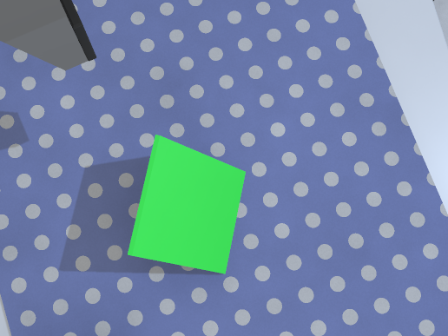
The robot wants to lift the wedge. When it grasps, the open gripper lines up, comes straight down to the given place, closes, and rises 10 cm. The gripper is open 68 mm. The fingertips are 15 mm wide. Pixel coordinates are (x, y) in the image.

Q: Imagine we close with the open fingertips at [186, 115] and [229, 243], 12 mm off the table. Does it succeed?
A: No
